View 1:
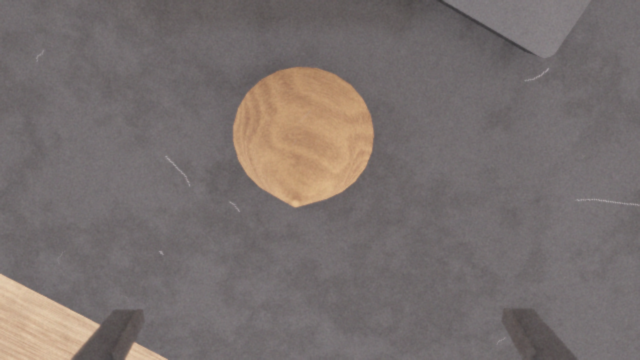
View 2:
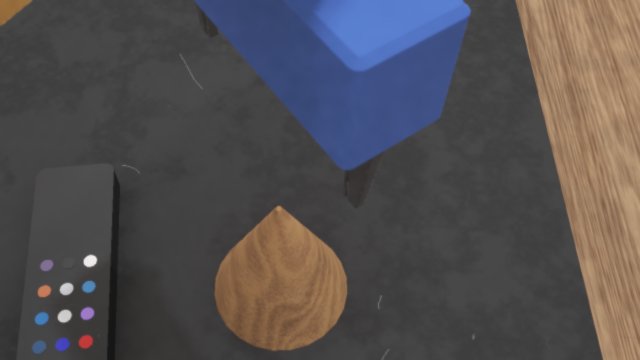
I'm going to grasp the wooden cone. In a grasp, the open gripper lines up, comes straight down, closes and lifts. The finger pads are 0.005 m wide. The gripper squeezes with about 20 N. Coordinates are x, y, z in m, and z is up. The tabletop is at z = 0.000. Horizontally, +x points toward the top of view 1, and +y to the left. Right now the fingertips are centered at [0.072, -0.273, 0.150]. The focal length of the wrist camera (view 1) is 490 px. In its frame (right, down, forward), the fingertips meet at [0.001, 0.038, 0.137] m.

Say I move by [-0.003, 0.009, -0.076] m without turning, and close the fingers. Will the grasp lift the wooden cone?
No.
